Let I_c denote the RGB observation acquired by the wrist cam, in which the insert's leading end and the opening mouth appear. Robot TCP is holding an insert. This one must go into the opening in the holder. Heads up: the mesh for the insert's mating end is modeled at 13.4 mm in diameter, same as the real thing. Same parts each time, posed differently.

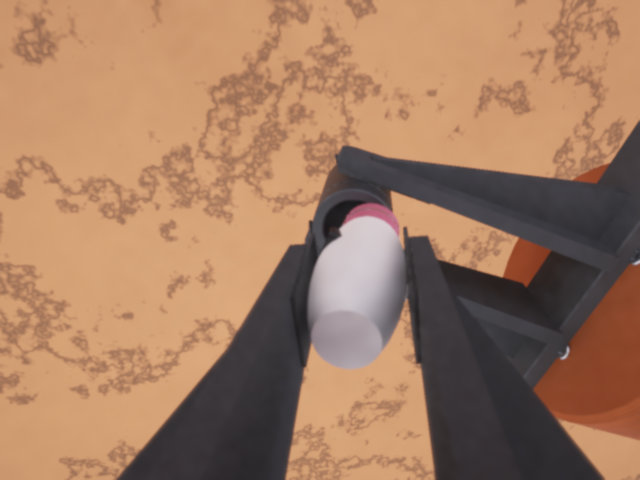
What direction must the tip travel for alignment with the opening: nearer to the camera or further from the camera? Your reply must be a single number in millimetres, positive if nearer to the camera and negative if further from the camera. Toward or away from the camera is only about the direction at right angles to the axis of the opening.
-0.8
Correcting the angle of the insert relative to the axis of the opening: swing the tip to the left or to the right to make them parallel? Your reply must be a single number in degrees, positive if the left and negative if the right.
+5
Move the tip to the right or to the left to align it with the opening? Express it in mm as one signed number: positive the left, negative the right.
+4.5
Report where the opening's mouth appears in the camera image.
x=352, y=229
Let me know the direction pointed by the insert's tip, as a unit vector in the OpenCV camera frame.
[0.18, -0.41, 0.89]
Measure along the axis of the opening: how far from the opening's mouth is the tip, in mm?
1.2 mm

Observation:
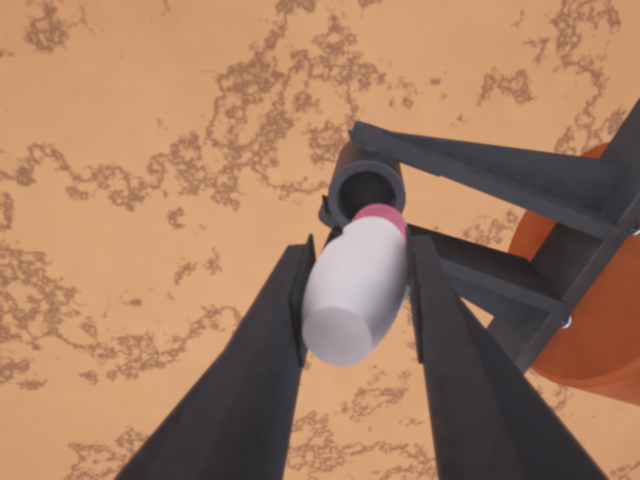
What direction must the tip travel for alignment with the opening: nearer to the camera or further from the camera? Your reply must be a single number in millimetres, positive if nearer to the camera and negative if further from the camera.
+4.2
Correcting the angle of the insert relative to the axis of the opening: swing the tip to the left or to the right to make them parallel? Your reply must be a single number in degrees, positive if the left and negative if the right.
+9
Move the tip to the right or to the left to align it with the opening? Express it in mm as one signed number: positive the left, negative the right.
+3.4
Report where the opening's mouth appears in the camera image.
x=366, y=199
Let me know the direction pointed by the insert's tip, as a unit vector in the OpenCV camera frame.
[0.25, -0.40, 0.88]
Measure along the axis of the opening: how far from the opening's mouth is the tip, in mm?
10.0 mm

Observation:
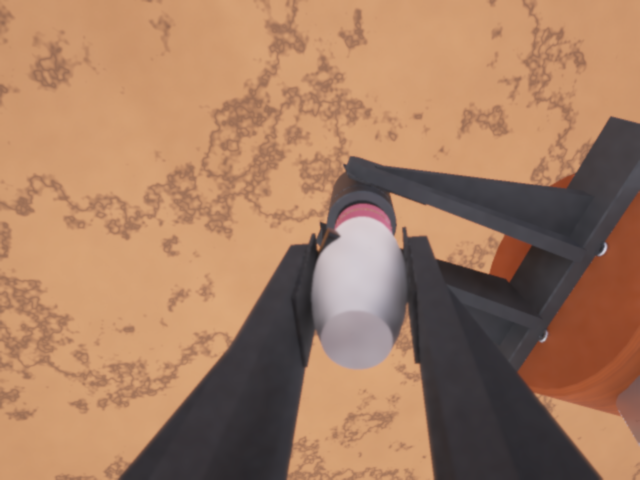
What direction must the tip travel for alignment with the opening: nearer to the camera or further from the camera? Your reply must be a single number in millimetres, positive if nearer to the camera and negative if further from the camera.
-5.9
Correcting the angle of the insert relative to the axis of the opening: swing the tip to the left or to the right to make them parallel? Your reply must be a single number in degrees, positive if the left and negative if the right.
+2
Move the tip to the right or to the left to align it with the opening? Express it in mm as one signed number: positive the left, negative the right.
+0.4
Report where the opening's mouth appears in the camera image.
x=361, y=225
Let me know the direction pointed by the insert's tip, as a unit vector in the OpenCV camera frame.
[0.10, -0.41, 0.91]
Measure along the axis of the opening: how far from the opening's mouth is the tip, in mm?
20.0 mm

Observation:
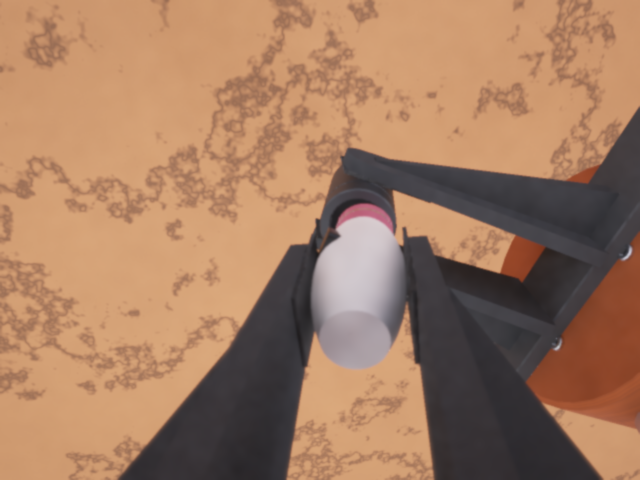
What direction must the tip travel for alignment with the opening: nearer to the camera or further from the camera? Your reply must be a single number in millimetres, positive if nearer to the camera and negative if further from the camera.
-2.7
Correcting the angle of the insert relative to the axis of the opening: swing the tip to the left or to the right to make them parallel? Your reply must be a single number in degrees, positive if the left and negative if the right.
+1
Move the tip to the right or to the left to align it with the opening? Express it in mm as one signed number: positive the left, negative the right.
+1.7
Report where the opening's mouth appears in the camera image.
x=357, y=226
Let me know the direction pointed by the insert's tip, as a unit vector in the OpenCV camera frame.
[0.11, -0.41, 0.91]
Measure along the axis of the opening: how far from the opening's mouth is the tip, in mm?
8.6 mm

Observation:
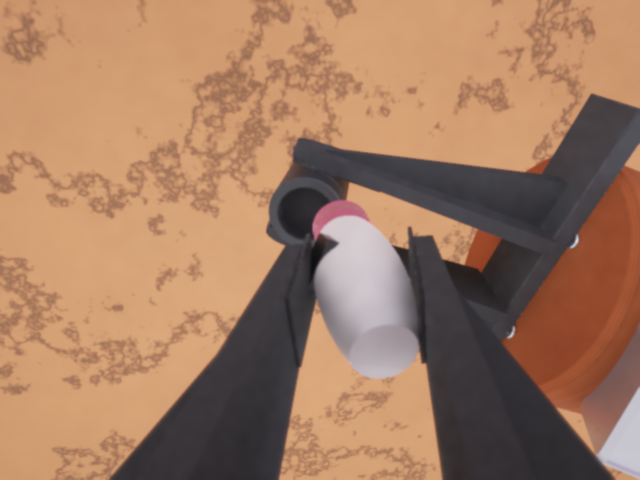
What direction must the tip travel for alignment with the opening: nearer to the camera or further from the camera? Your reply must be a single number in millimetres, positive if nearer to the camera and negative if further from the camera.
-4.3
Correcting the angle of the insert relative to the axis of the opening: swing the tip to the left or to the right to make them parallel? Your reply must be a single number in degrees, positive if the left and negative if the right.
-13
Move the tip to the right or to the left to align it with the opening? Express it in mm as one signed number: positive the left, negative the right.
+9.1
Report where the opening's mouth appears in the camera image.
x=305, y=214
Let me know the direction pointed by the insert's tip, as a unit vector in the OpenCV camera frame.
[-0.13, -0.48, 0.87]
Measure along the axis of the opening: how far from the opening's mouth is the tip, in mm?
10.7 mm

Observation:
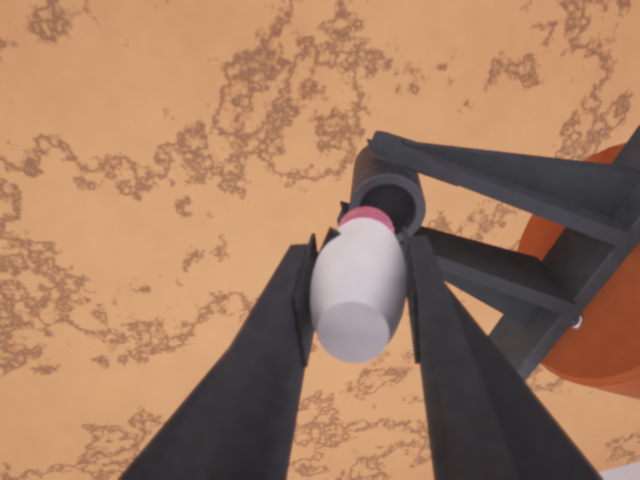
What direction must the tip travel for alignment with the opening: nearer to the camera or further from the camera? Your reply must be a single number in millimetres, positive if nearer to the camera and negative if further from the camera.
+0.3
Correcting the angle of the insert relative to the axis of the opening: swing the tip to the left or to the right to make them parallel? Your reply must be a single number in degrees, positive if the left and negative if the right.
+2
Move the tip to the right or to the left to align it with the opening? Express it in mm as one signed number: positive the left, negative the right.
-5.4
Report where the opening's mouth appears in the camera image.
x=387, y=210
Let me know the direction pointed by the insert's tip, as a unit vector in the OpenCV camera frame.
[0.12, -0.36, 0.92]
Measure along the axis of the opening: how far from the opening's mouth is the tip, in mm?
11.8 mm

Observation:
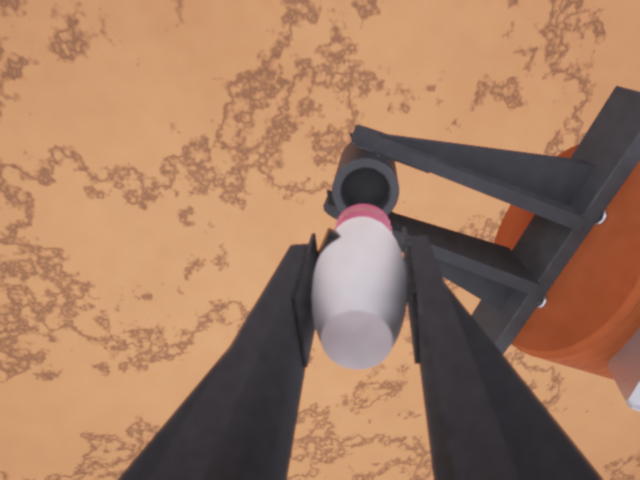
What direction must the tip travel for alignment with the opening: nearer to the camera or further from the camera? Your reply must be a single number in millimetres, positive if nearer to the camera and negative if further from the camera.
0.0
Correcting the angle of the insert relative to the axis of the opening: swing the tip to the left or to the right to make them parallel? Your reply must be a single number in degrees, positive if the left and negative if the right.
0
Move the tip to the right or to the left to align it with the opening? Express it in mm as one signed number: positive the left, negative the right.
0.0
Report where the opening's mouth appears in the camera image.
x=365, y=192
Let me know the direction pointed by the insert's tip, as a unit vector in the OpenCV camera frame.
[0.10, -0.41, 0.91]
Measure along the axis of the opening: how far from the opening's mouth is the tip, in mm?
29.1 mm

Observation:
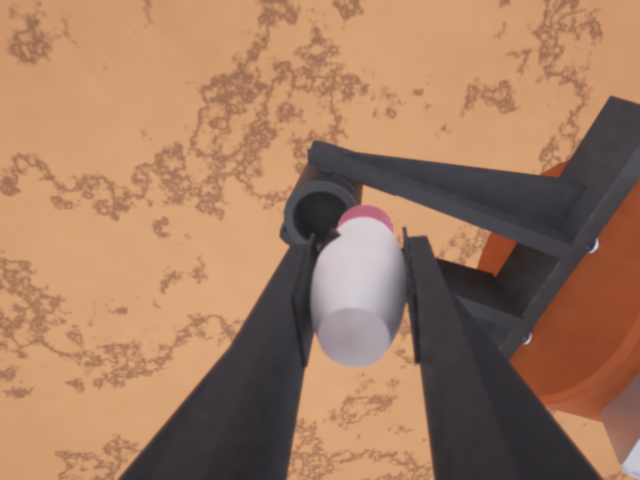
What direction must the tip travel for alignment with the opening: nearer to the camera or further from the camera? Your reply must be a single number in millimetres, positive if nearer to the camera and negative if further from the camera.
-2.2
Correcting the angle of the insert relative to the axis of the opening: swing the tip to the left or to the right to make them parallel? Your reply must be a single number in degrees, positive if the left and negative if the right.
+1
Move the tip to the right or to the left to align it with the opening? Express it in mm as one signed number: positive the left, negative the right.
+11.3
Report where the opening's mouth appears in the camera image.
x=321, y=218
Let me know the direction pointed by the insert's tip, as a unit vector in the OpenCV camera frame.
[0.12, -0.39, 0.91]
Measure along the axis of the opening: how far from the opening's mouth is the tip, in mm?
8.0 mm
